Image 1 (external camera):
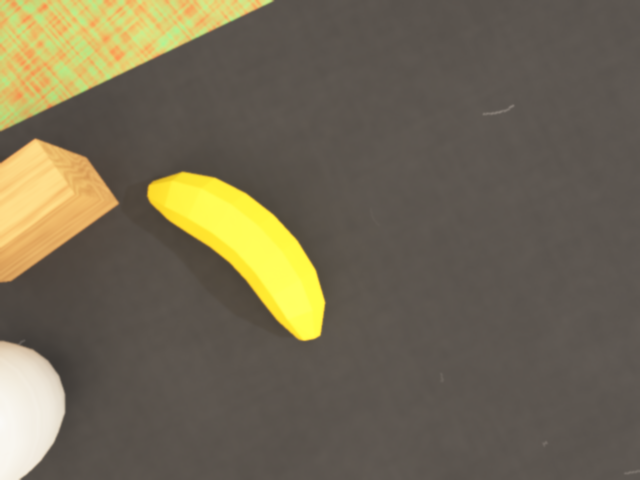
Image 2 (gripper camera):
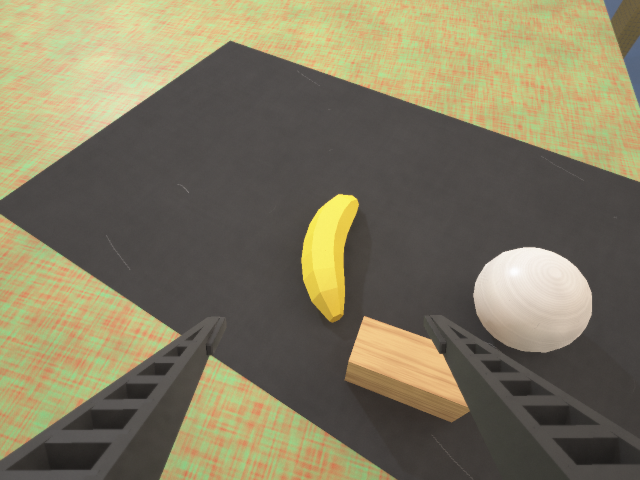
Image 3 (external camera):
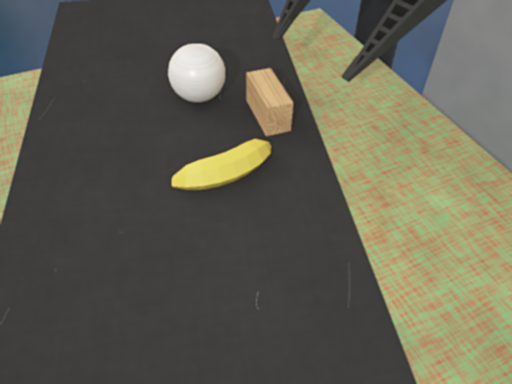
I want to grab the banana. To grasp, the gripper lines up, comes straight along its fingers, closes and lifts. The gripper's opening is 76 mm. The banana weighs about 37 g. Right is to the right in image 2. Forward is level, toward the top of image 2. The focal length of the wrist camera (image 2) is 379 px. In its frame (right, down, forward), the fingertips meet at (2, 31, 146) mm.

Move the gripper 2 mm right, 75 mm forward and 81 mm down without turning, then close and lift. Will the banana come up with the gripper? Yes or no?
Yes

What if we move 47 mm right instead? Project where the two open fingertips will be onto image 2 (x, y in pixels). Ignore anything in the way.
(348, 322) and (544, 320)

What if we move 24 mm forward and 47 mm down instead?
(251, 313) and (395, 312)

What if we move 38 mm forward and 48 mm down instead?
(253, 290) and (392, 289)

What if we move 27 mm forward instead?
(235, 262) and (413, 261)

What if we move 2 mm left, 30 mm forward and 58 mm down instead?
(250, 312) and (387, 311)

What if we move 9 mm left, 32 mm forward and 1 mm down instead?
(217, 254) and (391, 253)

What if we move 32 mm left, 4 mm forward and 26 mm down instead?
(168, 336) and (338, 335)

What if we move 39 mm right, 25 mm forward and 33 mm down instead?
(325, 300) and (478, 299)
